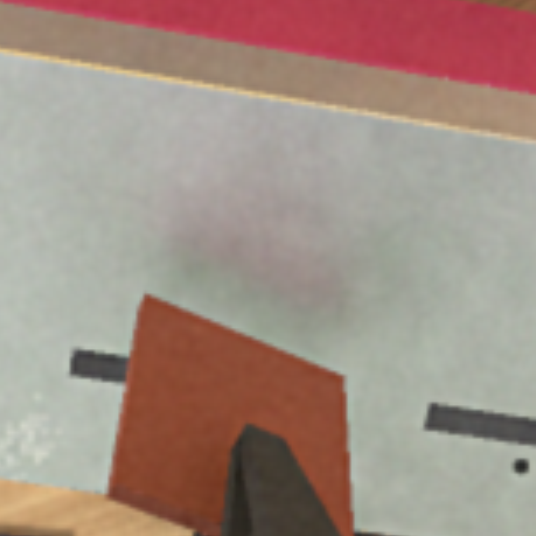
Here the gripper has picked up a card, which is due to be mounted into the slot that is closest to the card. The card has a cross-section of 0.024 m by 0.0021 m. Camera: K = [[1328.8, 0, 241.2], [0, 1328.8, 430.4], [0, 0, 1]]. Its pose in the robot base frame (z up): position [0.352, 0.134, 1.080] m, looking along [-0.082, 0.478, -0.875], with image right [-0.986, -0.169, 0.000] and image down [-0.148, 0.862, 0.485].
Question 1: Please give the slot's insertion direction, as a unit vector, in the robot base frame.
[0.00, 0.00, -1.00]

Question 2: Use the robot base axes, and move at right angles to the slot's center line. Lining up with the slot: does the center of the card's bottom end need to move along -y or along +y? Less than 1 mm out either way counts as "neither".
+y

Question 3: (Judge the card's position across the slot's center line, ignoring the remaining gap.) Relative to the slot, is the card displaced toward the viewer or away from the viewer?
Toward the viewer

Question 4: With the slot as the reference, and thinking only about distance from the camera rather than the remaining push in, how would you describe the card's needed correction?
Further from the camera

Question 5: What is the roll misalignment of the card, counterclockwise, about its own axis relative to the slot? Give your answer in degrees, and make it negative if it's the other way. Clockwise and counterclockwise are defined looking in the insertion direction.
-15.9

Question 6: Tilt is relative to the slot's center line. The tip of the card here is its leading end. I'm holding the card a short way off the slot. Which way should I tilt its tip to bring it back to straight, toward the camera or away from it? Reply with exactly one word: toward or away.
away

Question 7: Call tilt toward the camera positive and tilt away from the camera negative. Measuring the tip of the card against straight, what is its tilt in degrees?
+8.3°

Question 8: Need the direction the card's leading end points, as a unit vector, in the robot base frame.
[0.00, -0.15, -0.99]

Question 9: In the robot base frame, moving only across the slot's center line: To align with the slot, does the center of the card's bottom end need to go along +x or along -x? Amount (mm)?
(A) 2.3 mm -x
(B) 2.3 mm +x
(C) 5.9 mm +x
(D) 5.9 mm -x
C

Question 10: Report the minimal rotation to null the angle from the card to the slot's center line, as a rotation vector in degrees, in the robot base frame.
[8, 0, 0]

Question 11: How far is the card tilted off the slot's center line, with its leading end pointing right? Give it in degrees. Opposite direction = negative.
1.2

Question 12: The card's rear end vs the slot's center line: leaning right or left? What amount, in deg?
1.2° left
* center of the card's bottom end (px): [243, 341]
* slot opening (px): [180, 378]
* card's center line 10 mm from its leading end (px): [240, 395]
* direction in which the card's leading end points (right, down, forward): [0.03, -0.61, 0.80]
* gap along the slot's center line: 6.2 mm
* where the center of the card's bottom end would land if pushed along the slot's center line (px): [243, 318]
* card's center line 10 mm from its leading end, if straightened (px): [243, 383]
